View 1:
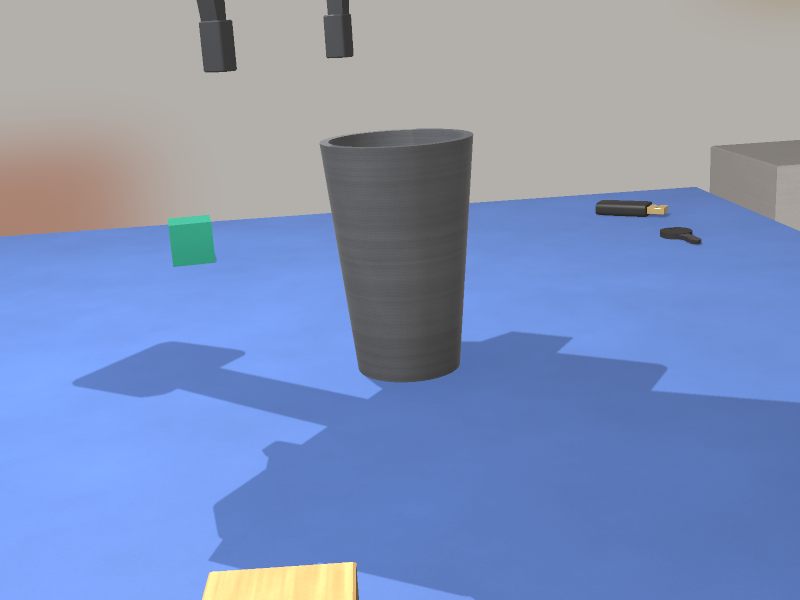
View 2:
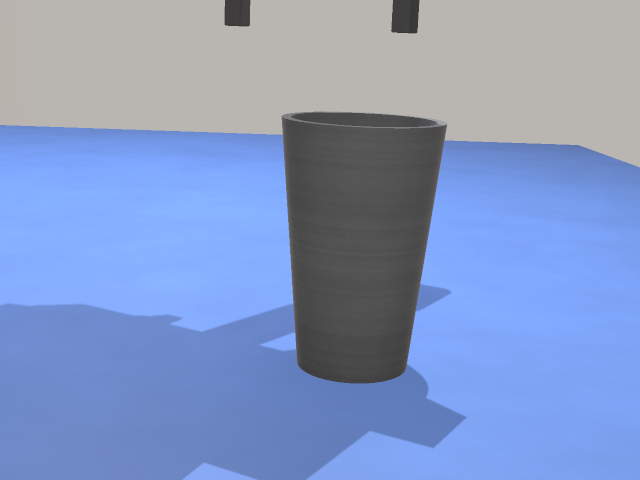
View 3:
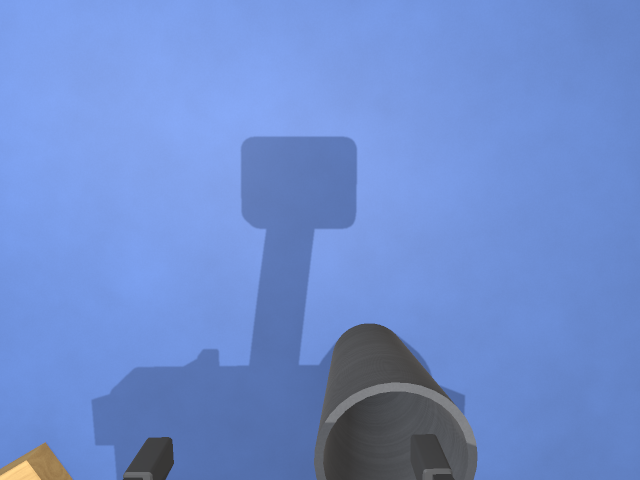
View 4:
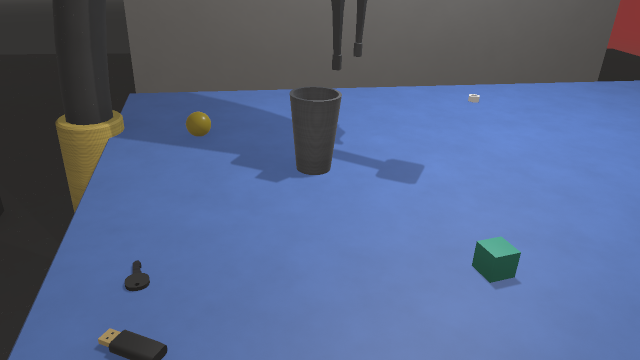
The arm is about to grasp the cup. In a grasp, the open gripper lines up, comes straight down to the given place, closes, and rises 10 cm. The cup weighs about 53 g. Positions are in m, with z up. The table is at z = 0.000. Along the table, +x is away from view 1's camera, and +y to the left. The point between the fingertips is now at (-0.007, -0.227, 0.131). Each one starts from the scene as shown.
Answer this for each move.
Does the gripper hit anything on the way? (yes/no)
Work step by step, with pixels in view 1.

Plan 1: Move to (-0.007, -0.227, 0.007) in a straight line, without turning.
Path of the gripper's tip: (285, 63) to (311, 369)
Height above the table: 0.131 m to 0.007 m
After 0.033 m, a finger hits the cup at (342, 135).
Answer: yes

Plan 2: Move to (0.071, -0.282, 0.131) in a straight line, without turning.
Path of the gripper's tip: (285, 63) to (425, 49)
Height above the table: 0.131 m to 0.131 m
Nothing is in the way.
Answer: no

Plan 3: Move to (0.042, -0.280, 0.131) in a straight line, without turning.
Path of the gripper's tip: (285, 63) to (420, 51)
Height above the table: 0.131 m to 0.131 m
Nothing is in the way.
Answer: no
